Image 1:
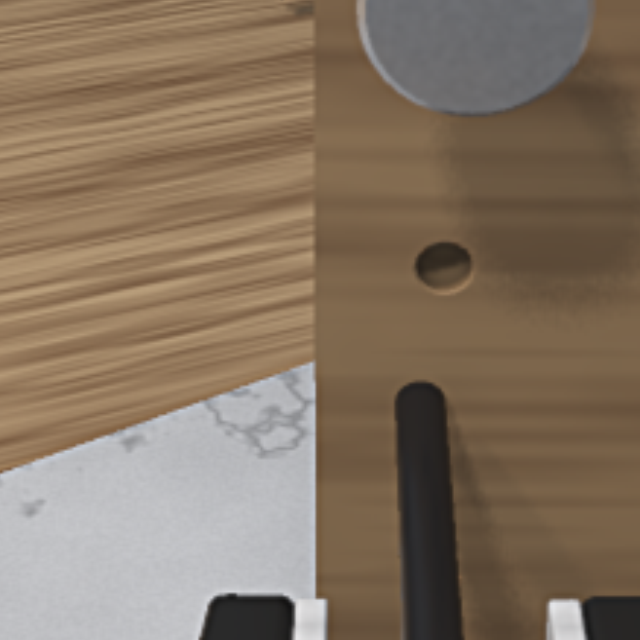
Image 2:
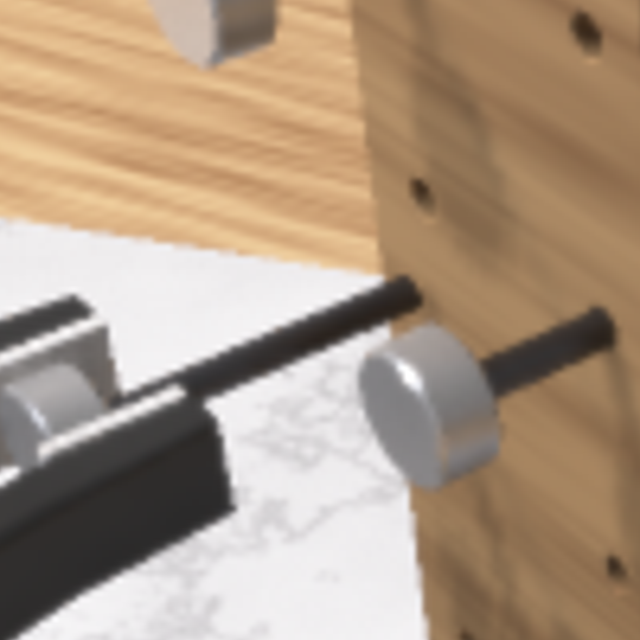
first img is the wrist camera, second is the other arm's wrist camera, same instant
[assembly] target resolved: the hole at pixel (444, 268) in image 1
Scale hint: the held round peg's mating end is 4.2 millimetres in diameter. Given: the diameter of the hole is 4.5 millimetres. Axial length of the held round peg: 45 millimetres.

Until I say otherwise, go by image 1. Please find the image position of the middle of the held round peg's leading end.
(420,402)
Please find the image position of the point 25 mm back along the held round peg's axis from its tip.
(431,602)
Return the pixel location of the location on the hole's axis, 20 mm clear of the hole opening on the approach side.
(456,409)
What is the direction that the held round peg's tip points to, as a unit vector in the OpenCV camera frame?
[-0.01, -0.45, 0.89]
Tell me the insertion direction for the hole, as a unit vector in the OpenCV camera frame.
[-0.01, -0.45, 0.89]
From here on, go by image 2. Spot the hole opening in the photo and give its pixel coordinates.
(422,199)
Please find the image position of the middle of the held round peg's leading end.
(411,292)
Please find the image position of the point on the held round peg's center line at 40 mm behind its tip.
(81,433)
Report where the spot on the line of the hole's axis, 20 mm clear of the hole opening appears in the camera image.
(259,266)
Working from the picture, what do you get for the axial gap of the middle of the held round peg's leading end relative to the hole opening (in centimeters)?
0.2 cm
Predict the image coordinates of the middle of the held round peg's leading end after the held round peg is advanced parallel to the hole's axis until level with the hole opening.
(423,286)
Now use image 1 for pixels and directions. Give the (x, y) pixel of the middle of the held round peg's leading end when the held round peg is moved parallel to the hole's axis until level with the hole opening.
(419,391)
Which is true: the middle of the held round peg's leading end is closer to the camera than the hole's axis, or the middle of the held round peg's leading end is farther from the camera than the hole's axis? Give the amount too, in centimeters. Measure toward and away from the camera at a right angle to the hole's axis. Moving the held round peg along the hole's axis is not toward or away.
farther, 1.2 cm
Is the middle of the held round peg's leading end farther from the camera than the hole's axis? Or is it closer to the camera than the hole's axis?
farther
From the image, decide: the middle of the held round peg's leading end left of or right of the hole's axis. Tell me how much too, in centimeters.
left, 0.3 cm
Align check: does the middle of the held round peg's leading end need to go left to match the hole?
no
